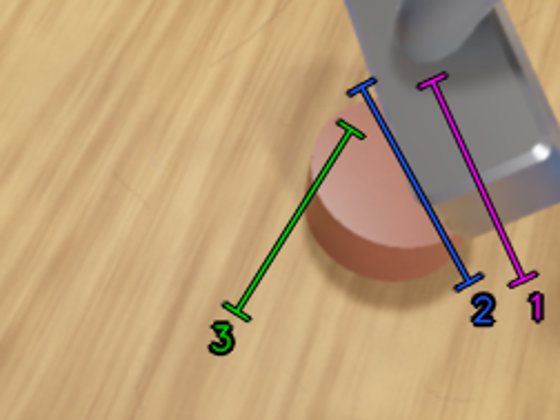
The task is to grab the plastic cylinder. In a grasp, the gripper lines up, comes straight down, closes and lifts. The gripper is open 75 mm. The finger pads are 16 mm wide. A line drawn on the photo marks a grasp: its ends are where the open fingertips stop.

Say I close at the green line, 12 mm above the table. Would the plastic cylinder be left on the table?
Yes.
